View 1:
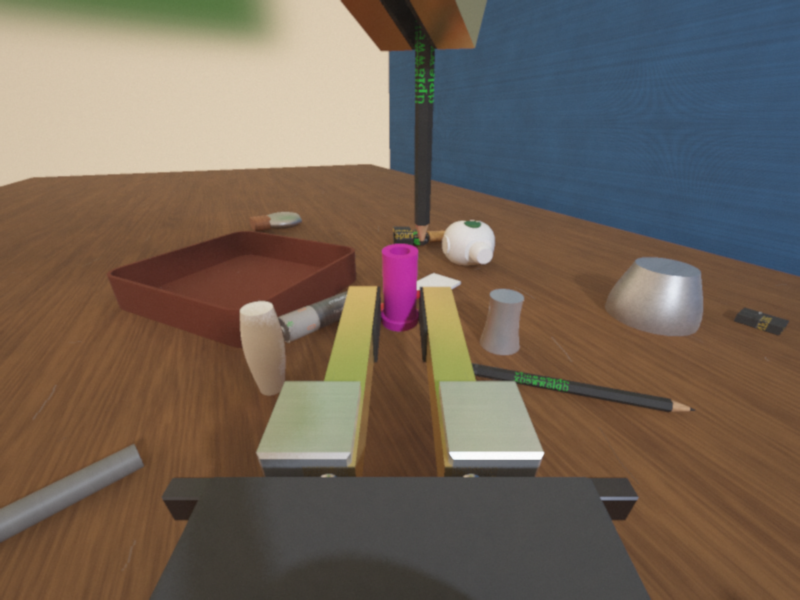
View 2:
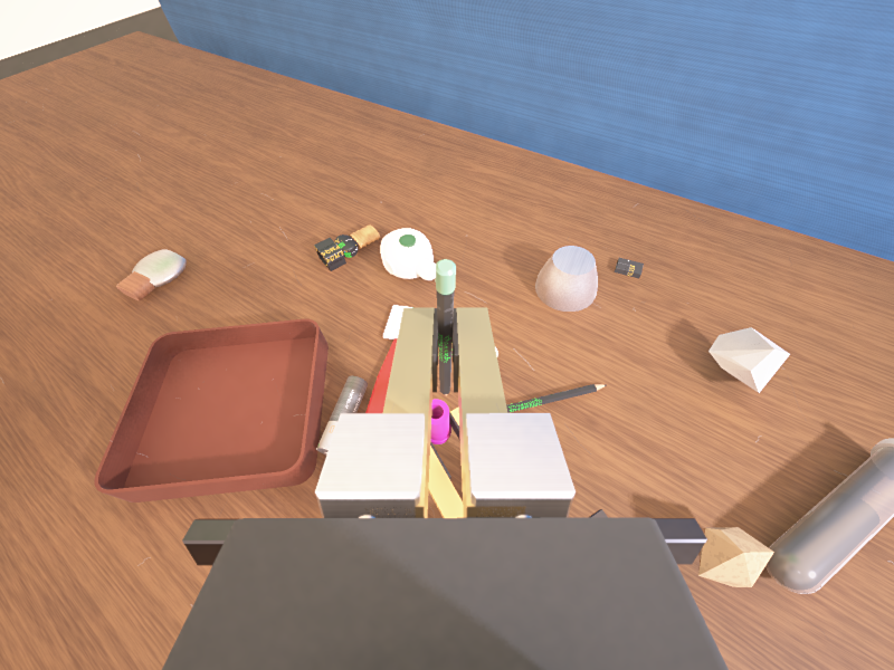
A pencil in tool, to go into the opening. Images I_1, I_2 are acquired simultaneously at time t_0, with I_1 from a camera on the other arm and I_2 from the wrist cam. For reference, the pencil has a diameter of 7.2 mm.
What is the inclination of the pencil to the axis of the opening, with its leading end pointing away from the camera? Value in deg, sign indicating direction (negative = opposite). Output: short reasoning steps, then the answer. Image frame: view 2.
If it were straight, the pencil would be seen about 22° from end-on
It's seen about 19° from end-on
Its tail end leans 22 - 19 = 3° toward the camera, so its leading end points away from the camera
So: 3
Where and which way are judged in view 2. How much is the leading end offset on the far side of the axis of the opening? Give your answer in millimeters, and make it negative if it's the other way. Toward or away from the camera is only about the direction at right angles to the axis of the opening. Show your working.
View 2: leading end at [445, 395], opening at [436, 411]
View 1: leading end at [421, 245], opening at [400, 250]
Let g be the gap along the axis, d the offset away from view 2's camera, and s the offset to the right in view 2
s ≈ 6.3 mm
In view 2 it looks 9.6 mm out along the axis: 0.34 g + 0.94 d - 0.03 s = 9.6
In view 1 it looks 2.7 mm out along the axis: 0.92 g + 0.36 d - 0.18 s = 2.7
Solving: g = 0.1 mm, d = 10.4 mm
So: 10.4
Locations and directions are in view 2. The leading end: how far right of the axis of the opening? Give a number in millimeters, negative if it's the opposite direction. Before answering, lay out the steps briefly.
Leading end at [445, 395], opening at [436, 411]
Gap along the axis ≈ 0.2 mm
Pushed straight in, it lands at [445, 395]
Its miss has a component of 10.0 px right
Scale that way ≈ 1.58 px/mm
Offset = 10.0 / 1.58 = 6.3 mm
So: 6.3
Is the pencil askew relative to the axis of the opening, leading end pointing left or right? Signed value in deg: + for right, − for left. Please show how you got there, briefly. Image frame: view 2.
Leading end at [445, 395]
50 mm back along its center line: [445, 364]
If it were straight, that would be at [444, 359]
The difference has a component of 0.5 px right
At about 1.89 px/mm, that's 0.5 / 1.89 = 0.3 mm
Its tail end leans asin(0.3 / 50) = 0° that way
So: 0
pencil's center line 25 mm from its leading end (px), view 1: [422, 193]
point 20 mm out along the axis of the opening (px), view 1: [400, 208]
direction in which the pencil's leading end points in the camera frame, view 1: [0.02, 0.82, 0.57]
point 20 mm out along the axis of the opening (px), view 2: [435, 399]
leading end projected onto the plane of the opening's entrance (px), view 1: [421, 245]
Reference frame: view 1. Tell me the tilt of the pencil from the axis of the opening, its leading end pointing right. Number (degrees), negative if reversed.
1
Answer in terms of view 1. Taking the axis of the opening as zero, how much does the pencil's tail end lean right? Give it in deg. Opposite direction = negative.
-1
